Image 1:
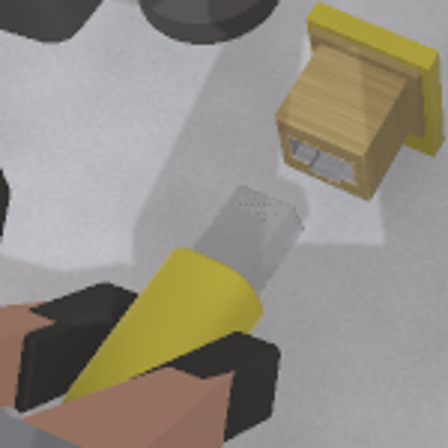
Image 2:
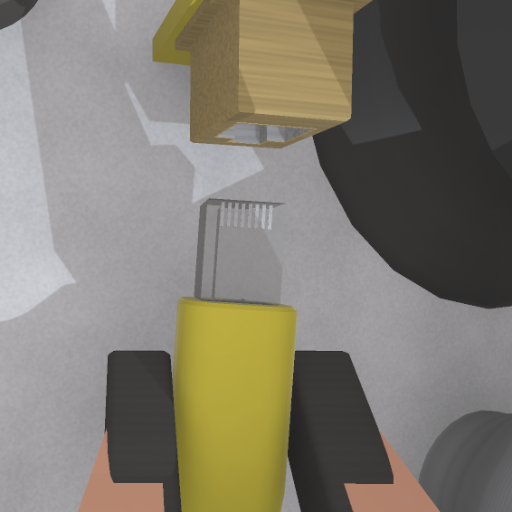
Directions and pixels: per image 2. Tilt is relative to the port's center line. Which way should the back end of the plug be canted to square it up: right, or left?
It should be canted right.
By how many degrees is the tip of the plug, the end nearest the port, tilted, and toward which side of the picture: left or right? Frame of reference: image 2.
3° to the right
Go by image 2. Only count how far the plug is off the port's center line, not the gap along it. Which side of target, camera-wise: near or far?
Near.
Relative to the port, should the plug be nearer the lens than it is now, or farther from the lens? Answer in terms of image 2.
Farther
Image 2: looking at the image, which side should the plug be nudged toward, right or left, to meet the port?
right
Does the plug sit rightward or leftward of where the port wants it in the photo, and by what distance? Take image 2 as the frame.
Leftward, 3.1 mm
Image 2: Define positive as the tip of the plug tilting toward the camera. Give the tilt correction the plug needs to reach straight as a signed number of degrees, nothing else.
3
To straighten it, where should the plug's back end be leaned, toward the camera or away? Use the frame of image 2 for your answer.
It should be leaned away from the camera.
